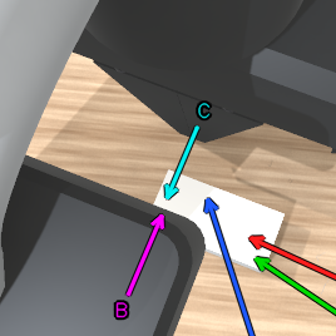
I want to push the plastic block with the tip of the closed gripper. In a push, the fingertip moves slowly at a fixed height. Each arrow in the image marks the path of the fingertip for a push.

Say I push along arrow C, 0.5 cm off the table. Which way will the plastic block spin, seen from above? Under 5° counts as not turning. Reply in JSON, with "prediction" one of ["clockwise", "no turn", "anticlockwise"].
{"prediction": "anticlockwise"}
